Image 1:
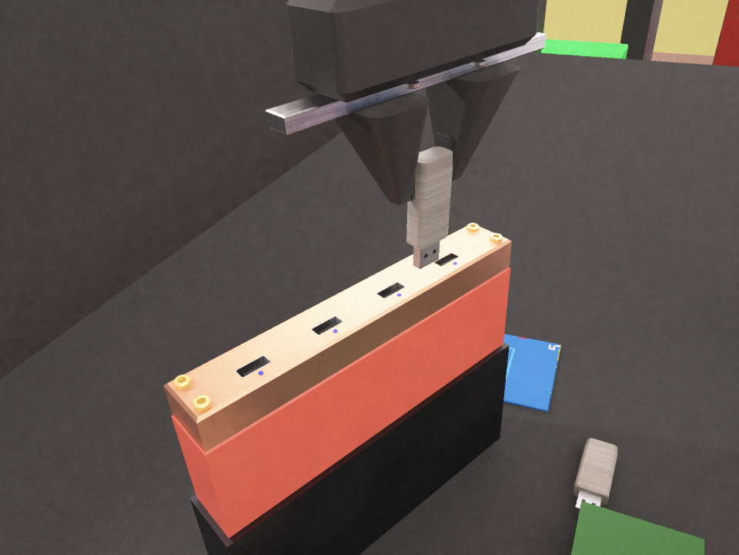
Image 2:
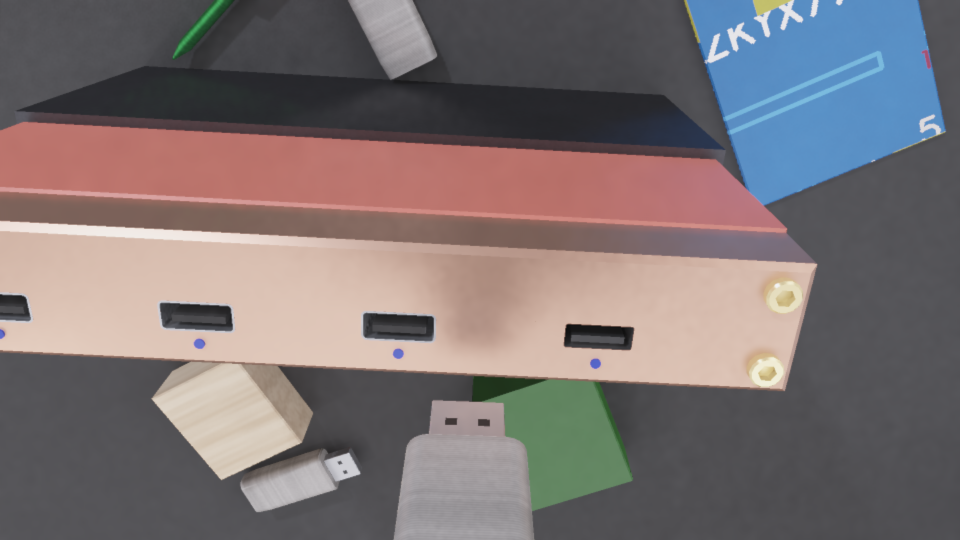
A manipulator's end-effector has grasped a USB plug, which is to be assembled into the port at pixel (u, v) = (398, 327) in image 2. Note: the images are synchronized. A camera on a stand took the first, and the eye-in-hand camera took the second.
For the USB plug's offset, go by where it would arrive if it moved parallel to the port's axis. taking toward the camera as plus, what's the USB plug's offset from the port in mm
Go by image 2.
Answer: -7 mm
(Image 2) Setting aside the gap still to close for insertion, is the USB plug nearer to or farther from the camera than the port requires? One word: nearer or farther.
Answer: farther
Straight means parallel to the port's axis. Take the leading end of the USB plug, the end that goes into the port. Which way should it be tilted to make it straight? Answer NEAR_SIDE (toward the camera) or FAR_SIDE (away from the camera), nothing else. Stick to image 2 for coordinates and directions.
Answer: FAR_SIDE
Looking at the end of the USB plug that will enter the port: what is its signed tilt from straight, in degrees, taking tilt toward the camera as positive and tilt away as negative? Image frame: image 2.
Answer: 2°
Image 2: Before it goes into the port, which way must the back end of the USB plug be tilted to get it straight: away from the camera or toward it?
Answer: The back end must be tilted 2° toward the camera.
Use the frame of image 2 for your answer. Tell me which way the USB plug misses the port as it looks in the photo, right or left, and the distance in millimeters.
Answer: Right, 14 millimeters
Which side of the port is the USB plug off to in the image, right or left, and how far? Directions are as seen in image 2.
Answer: Right, 14 mm
